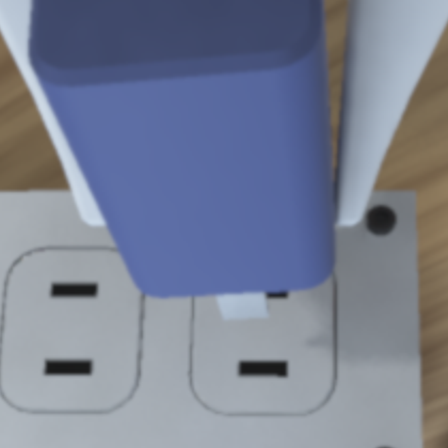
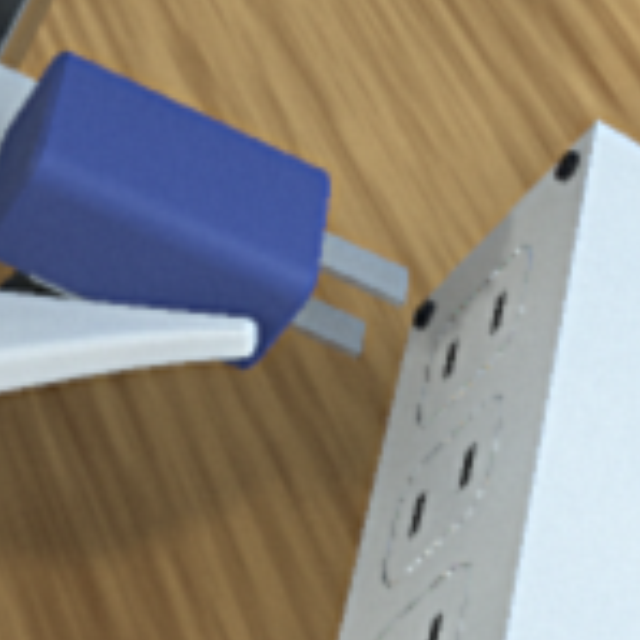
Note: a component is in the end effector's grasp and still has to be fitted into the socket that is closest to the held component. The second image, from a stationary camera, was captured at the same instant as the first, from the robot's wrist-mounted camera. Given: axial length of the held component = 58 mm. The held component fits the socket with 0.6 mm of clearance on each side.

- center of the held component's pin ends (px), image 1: (246, 273)
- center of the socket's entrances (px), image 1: (263, 329)
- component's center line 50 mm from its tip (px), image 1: (186, 25)
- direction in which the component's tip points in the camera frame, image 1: [0.14, 0.30, 0.94]
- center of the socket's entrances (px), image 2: (474, 335)
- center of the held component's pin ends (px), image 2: (383, 315)
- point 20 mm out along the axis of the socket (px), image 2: (355, 268)
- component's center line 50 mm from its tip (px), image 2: (67, 171)
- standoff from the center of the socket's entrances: 0.0130 m
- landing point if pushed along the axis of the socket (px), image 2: (460, 358)
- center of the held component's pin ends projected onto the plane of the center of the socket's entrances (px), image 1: (249, 310)
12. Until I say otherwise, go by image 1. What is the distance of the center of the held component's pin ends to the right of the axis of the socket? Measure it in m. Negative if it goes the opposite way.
-0.0021
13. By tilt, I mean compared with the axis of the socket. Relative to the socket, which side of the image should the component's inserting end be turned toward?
Left
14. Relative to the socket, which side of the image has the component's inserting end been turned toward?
Right
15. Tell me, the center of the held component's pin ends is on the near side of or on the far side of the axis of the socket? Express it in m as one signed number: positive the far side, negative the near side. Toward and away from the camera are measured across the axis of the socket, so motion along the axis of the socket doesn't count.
0.0032
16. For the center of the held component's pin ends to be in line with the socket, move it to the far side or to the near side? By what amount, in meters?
near side, 0.0032 m
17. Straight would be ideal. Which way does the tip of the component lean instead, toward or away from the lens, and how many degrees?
Toward the lens, 2°
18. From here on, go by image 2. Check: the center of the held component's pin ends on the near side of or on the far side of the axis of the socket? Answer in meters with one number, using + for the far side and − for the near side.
0.0004
